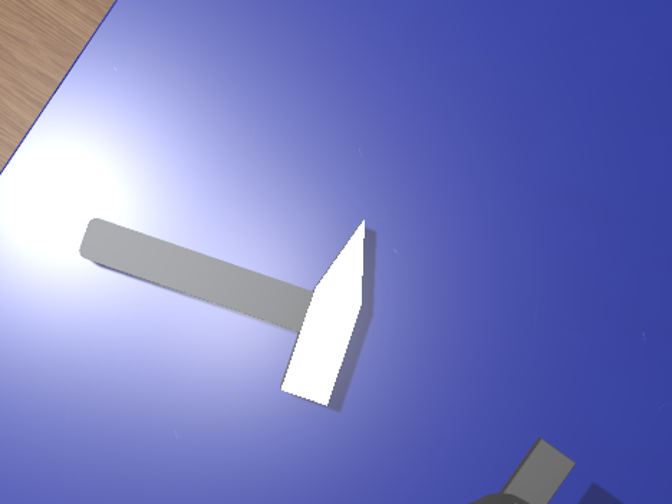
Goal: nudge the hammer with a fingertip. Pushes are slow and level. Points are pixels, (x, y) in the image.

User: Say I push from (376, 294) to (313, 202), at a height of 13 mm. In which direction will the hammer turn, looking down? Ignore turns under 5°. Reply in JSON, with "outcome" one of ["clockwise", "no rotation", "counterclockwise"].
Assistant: {"outcome": "counterclockwise"}
